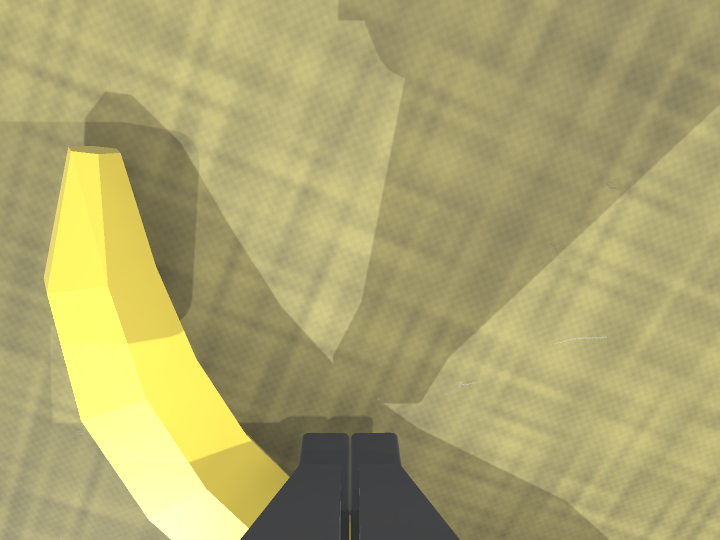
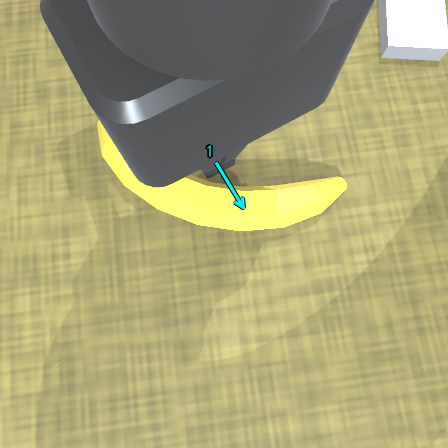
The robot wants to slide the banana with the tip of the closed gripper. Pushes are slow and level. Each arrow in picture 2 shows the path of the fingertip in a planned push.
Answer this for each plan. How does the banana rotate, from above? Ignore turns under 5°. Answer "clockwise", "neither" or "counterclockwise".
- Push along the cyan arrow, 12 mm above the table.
clockwise
